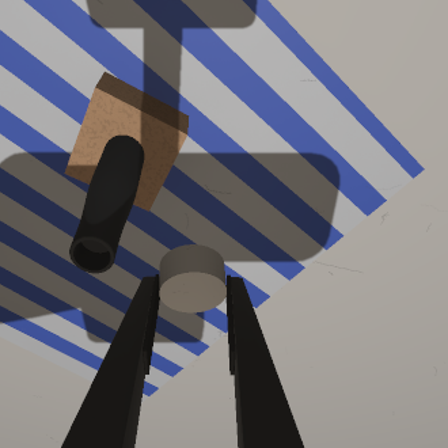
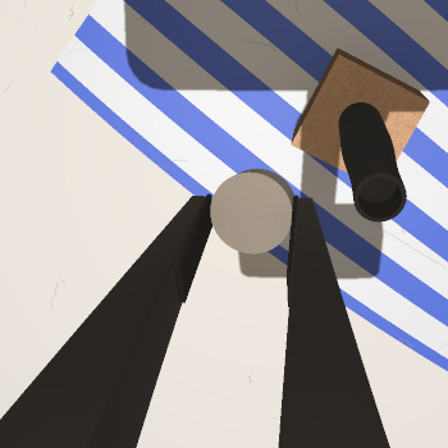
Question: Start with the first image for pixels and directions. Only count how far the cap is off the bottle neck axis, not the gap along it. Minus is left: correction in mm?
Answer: -32.5 mm
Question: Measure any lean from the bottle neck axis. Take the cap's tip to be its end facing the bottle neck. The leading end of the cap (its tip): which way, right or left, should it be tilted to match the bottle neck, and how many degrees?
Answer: Right, 5.6°
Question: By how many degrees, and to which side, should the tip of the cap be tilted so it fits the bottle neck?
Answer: 5.6° to the right
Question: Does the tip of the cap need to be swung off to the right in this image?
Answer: Yes.
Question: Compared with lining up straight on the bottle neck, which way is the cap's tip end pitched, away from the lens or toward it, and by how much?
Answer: Toward the lens, 13.3°
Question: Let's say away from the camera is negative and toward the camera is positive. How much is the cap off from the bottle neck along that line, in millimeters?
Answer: +7.5 mm
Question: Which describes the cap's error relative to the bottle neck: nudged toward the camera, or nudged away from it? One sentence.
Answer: It's nudged toward the camera.
